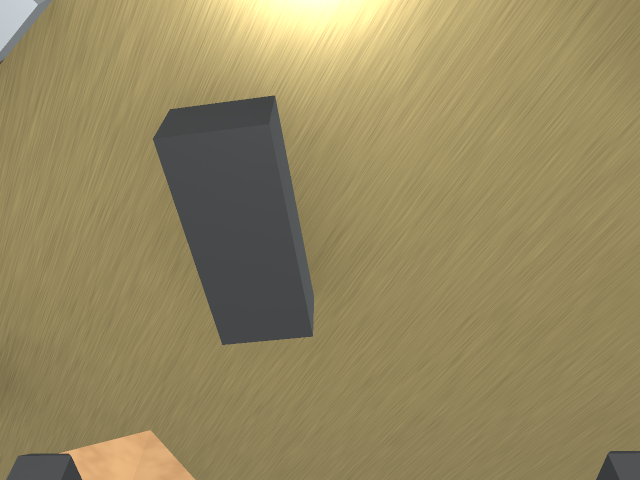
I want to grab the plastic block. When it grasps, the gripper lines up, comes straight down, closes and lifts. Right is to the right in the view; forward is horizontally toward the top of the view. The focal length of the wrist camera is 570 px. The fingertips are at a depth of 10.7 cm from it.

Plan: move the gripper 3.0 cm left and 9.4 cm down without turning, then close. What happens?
It's held firmly, and lifts cleanly.

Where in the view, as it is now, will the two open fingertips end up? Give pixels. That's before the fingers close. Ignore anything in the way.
(95, 211) and (385, 207)

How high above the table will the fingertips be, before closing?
0.2 cm
